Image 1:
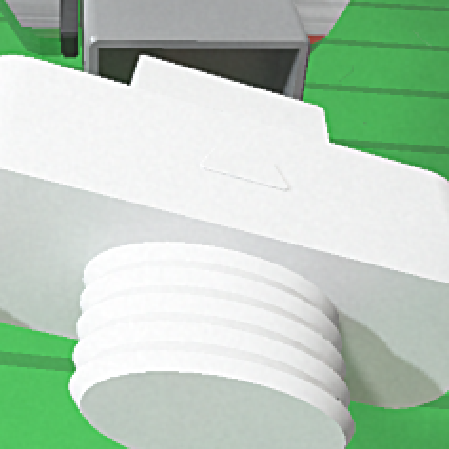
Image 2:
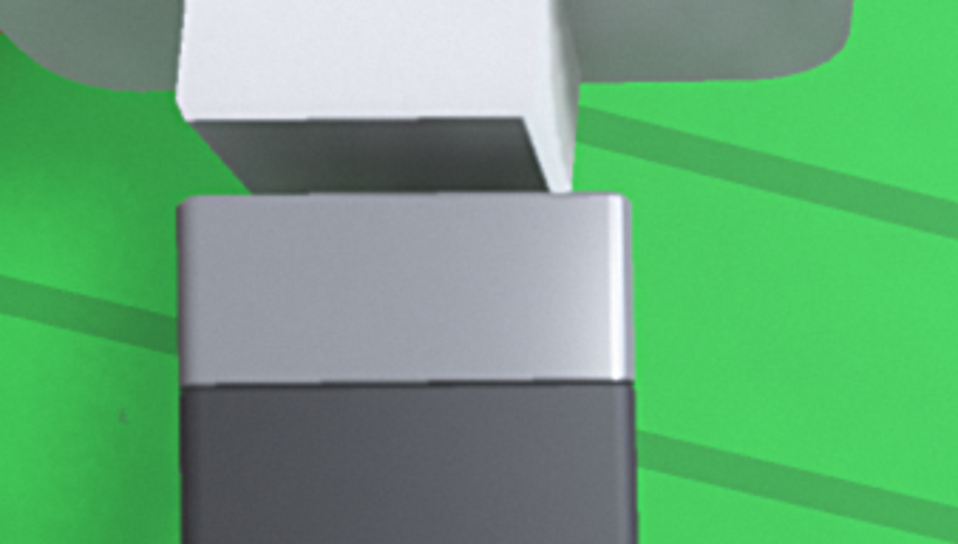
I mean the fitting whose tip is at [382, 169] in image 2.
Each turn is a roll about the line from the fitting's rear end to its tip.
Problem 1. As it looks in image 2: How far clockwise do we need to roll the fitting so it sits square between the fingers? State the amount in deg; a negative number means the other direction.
20
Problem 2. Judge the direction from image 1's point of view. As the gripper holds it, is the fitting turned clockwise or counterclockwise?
clockwise
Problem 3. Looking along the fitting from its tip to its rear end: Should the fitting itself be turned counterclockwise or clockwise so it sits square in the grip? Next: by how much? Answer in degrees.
clockwise, 20°
